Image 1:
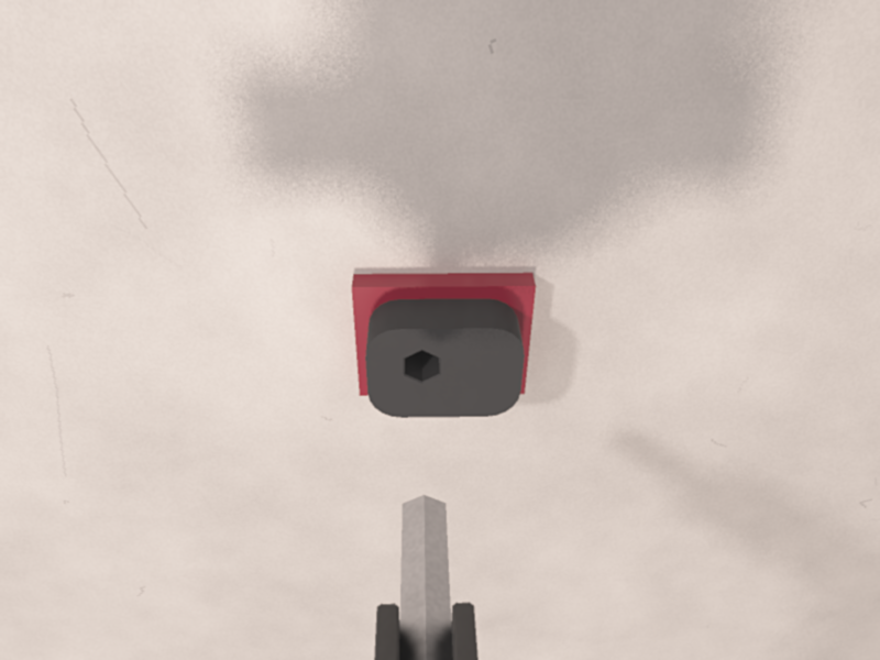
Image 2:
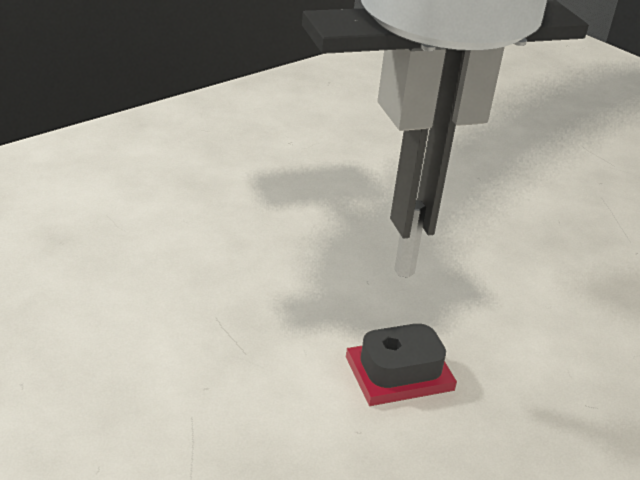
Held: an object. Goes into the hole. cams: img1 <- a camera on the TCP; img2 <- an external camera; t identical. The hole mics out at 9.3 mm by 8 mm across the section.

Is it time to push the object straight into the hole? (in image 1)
Yes. It's lined up and straight, so slide it straight in.
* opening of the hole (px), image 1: (422, 366)
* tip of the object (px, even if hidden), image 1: (424, 509)
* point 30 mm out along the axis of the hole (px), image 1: (423, 462)
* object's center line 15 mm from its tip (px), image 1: (425, 580)
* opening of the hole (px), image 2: (392, 343)
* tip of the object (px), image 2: (404, 272)
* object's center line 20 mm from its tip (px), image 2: (410, 234)
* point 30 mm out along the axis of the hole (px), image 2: (400, 293)
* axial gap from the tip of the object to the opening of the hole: 41.6 mm
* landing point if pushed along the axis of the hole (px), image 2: (392, 343)
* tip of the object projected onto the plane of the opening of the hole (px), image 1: (422, 366)
